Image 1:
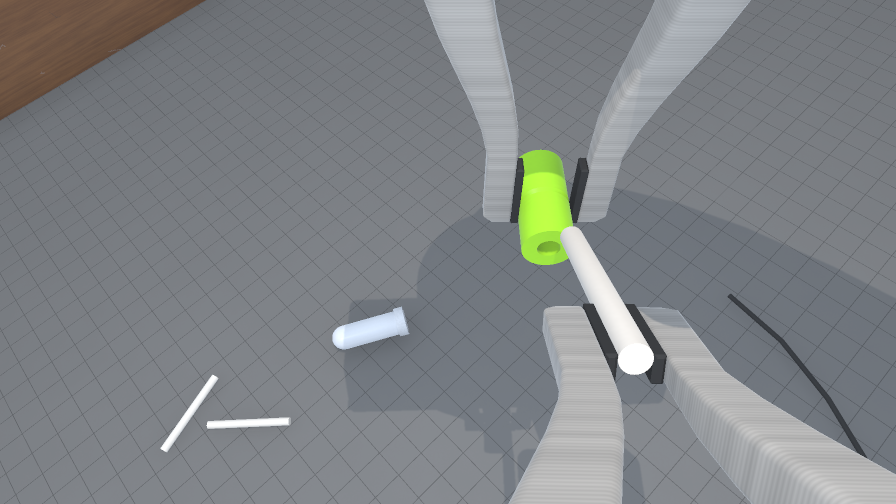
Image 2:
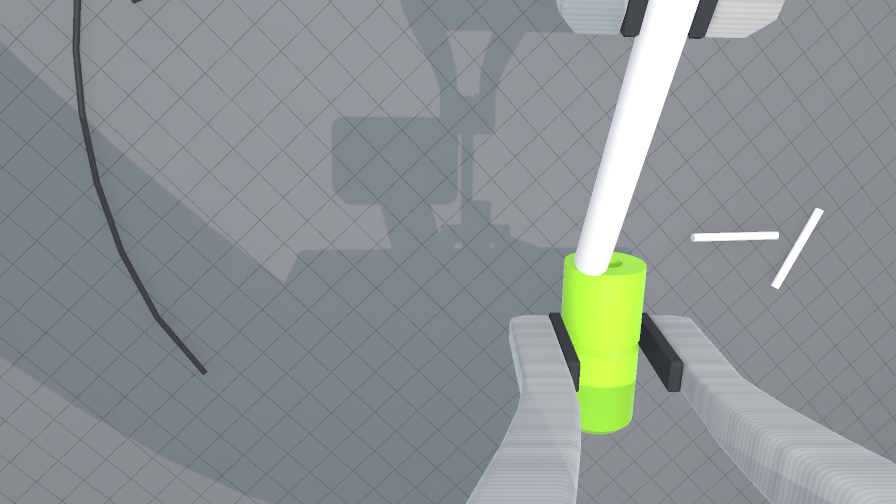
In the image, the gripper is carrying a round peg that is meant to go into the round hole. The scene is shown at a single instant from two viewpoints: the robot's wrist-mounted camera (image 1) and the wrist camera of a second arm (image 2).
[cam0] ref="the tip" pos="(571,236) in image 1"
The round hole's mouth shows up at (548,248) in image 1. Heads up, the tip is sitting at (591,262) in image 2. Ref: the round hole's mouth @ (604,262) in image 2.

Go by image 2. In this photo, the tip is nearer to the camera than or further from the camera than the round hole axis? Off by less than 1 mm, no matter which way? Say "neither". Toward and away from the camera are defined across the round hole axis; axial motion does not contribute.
Nearer
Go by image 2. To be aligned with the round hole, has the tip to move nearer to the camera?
No
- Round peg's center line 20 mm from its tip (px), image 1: (592,277)
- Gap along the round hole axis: 1.9 mm
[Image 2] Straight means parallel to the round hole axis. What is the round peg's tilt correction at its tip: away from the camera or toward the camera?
The tip needs 31° toward the camera.
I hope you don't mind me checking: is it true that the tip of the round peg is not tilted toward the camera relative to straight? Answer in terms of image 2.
Yes
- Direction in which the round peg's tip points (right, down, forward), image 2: [-0.02, 0.66, 0.75]
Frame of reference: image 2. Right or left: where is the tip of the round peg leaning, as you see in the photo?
left
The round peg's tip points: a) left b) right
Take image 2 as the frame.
a
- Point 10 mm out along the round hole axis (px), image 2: (610,189)
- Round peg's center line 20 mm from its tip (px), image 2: (630,135)
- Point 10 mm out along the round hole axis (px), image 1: (554,290)
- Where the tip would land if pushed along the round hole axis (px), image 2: (590,276)
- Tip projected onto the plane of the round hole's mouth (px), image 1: (570,229)
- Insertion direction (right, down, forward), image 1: [0.00, -0.78, 0.63]
